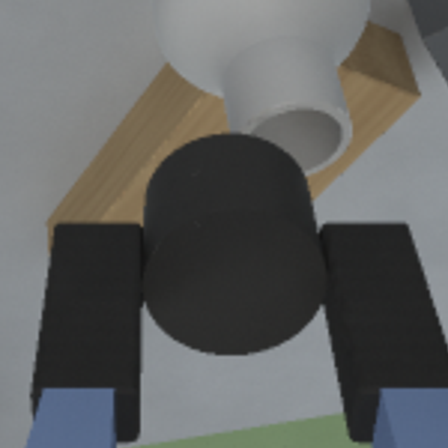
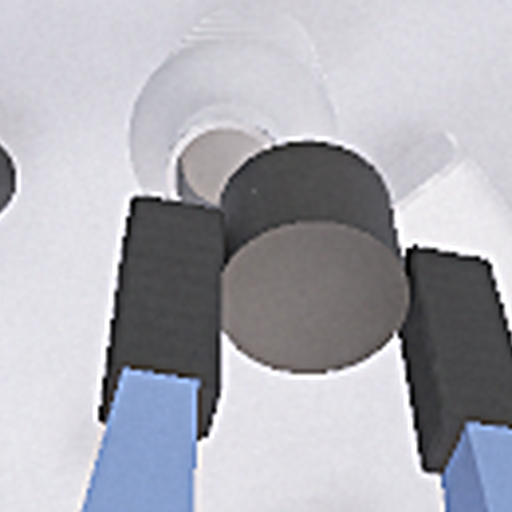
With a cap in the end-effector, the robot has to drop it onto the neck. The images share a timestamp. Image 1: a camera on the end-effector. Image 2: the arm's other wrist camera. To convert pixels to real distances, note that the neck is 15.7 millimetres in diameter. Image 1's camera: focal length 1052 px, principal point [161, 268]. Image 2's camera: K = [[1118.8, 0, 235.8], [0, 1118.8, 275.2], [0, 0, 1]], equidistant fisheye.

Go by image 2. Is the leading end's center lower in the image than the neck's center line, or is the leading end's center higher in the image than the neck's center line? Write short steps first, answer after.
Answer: Leading end at [304, 214], neck at [225, 178]
Gap along the axis ≈ 9.3 mm
Pushed straight on, it lands at [303, 196]
Its miss has a component of 17.9 px down in the image
Scale that way ≈ 7.72 px/mm
Offset = 17.9 / 7.72 = 2.3 mm
Final answer: lower
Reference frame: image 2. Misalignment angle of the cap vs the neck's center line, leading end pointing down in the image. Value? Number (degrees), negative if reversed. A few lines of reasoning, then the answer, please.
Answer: Leading end at [304, 214]
10 mm back along its center line: [309, 265]
If it were straight, that would be at [306, 237]
The difference has a component of 29.1 px down in the image
At about 8.7 px/mm, that's 29.1 / 8.7 = 3.3 mm
Its tail end leans asin(3.3 / 10) = 19° that way, so its leading end points up in the image
Final answer: -19
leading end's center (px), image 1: [227, 204]
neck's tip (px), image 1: [293, 143]
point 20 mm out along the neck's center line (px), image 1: [323, 268]
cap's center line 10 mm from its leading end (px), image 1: [231, 251]
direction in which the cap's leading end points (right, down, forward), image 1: [0.00, -0.60, 0.80]
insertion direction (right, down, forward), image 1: [-0.11, -0.82, 0.56]
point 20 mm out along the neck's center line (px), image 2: [216, 217]
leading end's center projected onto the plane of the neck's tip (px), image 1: [216, 148]
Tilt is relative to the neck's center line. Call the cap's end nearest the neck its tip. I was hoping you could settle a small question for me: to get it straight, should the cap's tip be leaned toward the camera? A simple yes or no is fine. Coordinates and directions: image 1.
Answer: Yes
